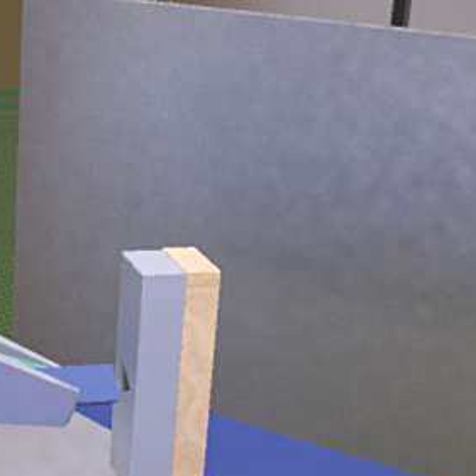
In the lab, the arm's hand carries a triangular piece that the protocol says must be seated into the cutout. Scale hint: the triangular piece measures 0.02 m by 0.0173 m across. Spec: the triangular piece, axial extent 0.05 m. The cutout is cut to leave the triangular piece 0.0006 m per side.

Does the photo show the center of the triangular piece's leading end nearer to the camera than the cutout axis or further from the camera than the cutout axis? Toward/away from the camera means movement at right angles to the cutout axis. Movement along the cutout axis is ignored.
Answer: Nearer

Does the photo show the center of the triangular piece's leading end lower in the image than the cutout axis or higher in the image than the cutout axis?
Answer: Lower

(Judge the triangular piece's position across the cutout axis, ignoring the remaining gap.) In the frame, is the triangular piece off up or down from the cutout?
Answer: down

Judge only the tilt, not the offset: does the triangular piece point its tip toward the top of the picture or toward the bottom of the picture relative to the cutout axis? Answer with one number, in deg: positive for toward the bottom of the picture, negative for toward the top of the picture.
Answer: 0

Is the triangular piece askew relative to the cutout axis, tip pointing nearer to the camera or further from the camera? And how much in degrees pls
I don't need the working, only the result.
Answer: 0°

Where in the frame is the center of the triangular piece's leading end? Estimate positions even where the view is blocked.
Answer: [114, 389]

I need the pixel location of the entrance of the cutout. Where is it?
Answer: [122, 378]

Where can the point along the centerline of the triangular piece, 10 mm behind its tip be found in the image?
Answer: [92, 390]

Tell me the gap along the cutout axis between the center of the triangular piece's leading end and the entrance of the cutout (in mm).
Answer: 6.6 mm

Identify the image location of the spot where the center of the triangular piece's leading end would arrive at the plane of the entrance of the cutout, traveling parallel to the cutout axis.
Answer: [128, 388]
